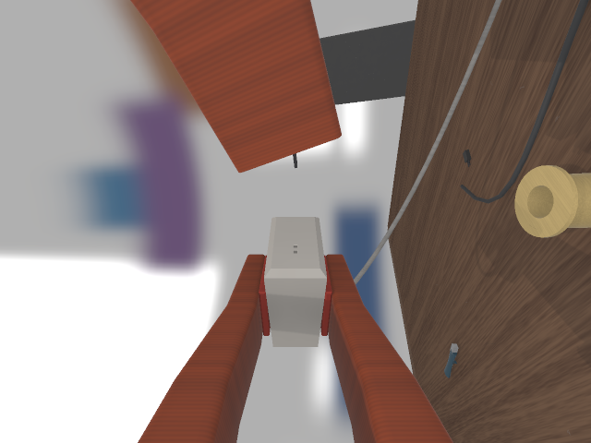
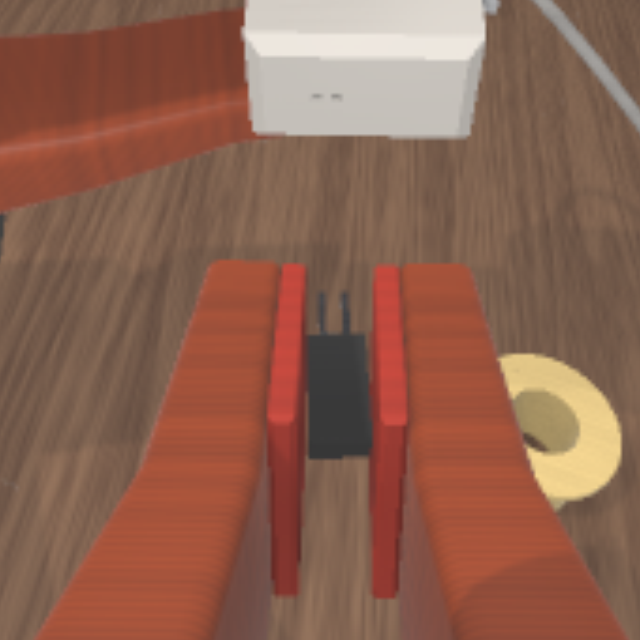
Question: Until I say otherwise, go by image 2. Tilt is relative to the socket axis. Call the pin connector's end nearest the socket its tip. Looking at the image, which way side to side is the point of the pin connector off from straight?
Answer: Left
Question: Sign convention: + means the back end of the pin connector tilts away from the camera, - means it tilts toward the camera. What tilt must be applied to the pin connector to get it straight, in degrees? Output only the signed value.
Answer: +7
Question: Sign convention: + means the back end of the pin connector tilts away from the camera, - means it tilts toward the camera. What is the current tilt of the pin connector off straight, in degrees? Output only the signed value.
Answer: -7
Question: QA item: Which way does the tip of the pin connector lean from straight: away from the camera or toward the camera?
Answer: The tip leans 7° away from the camera.
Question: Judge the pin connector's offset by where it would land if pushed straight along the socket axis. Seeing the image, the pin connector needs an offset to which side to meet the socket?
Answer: The left
